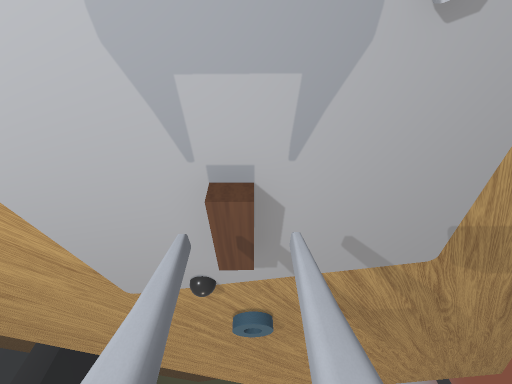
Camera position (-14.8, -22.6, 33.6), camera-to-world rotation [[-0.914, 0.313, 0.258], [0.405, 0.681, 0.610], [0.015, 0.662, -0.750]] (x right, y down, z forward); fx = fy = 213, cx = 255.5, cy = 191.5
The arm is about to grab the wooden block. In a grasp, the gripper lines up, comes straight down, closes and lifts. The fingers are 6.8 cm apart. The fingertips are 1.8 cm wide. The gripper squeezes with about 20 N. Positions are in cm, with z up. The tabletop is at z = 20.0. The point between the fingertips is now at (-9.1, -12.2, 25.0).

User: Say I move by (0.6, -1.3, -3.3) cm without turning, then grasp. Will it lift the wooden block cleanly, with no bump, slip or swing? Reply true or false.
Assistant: true

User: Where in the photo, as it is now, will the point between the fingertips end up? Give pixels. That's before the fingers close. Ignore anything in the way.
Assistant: (226, 195)
